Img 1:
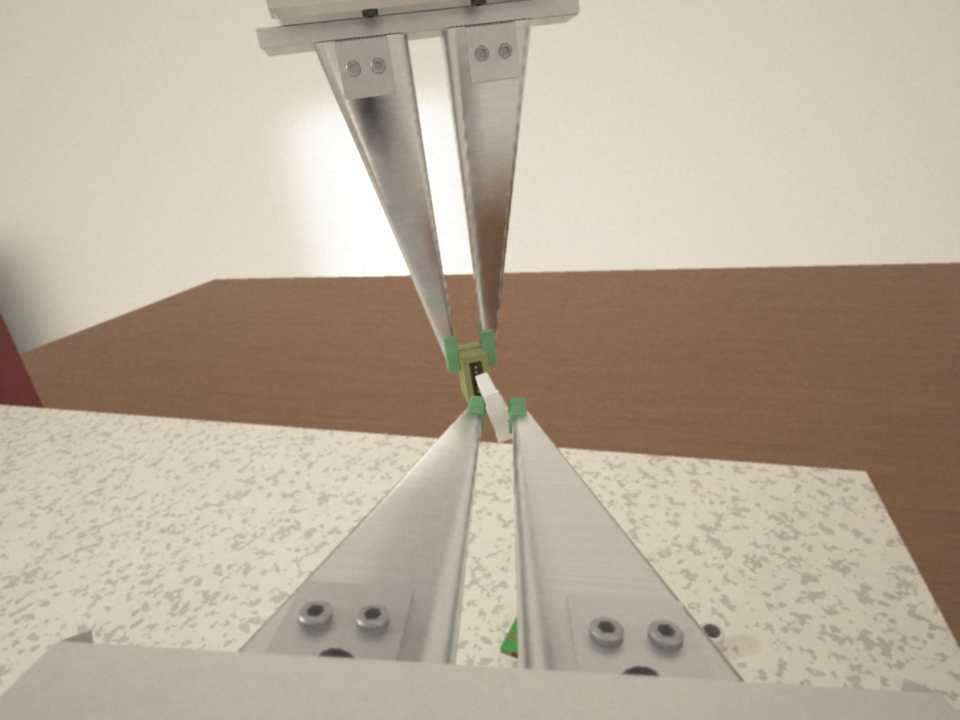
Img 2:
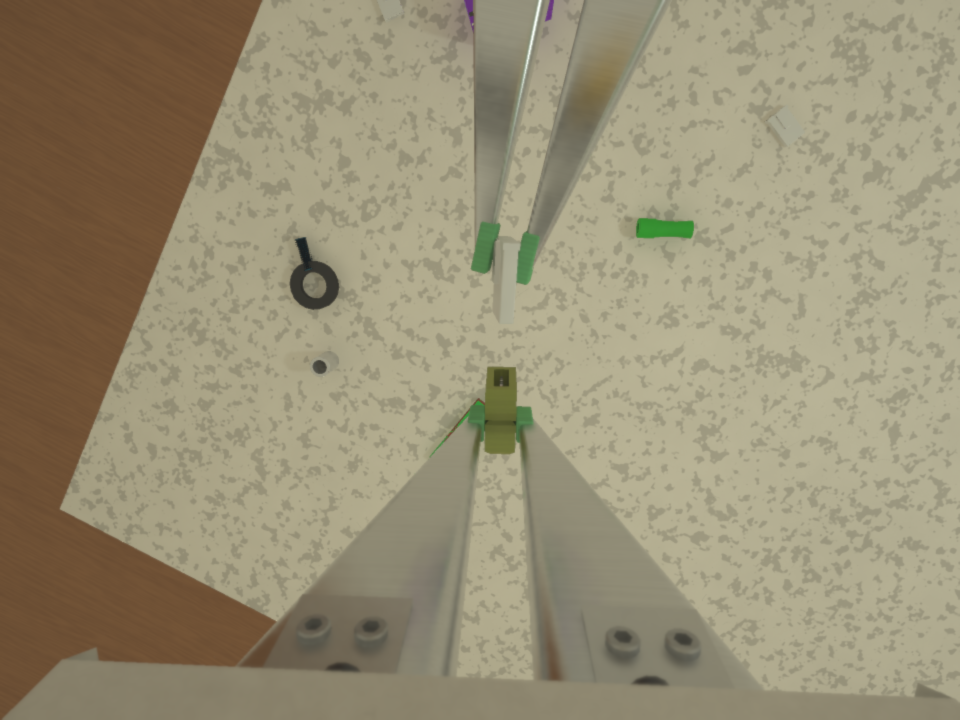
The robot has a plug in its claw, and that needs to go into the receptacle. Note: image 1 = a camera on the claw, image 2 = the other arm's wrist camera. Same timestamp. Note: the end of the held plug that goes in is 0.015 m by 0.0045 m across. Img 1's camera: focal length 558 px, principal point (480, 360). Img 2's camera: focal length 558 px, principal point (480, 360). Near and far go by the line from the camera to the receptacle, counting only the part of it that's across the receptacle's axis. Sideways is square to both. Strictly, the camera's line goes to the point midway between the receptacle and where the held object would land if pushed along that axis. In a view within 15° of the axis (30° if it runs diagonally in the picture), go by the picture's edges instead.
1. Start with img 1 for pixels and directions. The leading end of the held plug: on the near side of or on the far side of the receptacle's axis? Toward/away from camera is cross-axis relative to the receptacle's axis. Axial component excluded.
near side
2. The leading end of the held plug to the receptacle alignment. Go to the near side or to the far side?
far side
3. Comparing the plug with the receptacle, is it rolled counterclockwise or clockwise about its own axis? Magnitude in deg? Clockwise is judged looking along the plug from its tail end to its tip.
9.4 degrees counterclockwise
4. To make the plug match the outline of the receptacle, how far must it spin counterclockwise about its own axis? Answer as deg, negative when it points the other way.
-9.4
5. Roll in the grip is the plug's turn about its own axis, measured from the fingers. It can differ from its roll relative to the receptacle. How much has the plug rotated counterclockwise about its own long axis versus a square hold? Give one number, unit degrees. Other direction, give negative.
19.4
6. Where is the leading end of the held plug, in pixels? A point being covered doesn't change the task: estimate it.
(487, 392)
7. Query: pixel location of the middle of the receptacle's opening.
(478, 380)
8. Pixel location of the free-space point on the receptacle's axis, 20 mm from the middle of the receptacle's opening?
(487, 396)
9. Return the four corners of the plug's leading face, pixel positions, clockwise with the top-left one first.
(475, 376), (487, 371), (499, 409), (487, 413)
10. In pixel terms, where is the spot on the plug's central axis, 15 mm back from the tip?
(494, 407)
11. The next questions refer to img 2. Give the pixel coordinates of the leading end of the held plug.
(502, 317)
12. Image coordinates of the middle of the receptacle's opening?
(501, 377)
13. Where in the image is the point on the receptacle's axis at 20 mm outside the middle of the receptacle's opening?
(502, 319)
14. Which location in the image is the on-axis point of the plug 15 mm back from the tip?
(505, 270)
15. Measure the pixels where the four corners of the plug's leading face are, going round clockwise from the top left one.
(492, 311), (505, 311), (513, 324), (498, 324)
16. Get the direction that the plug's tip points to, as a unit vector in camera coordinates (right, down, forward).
[-0.05, 0.94, 0.33]
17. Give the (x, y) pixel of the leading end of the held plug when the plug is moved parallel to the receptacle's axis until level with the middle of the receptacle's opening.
(501, 379)
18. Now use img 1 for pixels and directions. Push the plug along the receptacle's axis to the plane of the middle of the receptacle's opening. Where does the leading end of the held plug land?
(477, 376)
